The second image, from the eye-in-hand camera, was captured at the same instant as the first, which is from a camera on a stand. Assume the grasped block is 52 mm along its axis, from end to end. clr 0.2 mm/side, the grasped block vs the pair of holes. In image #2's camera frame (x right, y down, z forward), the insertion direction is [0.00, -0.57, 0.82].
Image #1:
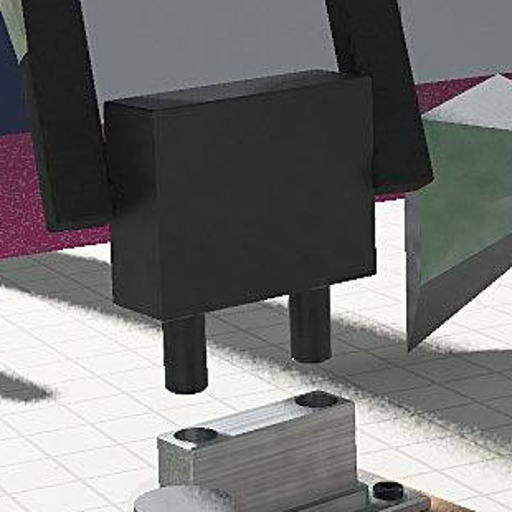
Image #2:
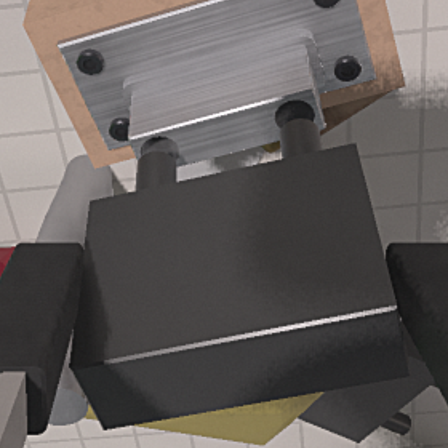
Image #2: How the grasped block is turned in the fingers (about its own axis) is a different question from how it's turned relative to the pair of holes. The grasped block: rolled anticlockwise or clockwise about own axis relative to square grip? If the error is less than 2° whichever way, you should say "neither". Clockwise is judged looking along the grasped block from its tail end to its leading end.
Anticlockwise

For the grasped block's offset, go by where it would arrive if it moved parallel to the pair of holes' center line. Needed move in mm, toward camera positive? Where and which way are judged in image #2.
-2.3 mm

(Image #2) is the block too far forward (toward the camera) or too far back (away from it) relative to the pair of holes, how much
too far forward, 2.3 mm

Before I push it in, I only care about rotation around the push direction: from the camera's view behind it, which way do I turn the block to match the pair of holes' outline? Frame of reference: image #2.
Counterclockwise

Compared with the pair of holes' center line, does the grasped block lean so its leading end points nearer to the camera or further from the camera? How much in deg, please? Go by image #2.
0.0°
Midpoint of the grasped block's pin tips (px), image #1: (250, 373)
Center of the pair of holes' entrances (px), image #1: (257, 417)
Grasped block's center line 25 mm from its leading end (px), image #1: (244, 238)
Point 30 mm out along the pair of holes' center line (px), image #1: (251, 254)
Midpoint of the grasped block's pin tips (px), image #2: (227, 149)
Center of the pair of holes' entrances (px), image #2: (226, 134)
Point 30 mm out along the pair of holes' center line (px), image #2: (233, 240)
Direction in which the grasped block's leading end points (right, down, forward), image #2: [0.00, -0.57, 0.82]
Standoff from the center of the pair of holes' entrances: 7.5 mm
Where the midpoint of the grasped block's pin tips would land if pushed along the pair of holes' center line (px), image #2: (225, 125)
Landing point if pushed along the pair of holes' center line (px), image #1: (251, 414)

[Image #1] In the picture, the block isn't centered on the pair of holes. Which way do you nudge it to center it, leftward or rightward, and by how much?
Rightward, 1.0 mm

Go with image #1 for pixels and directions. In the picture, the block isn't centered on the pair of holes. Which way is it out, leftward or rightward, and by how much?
Leftward, 1.0 mm
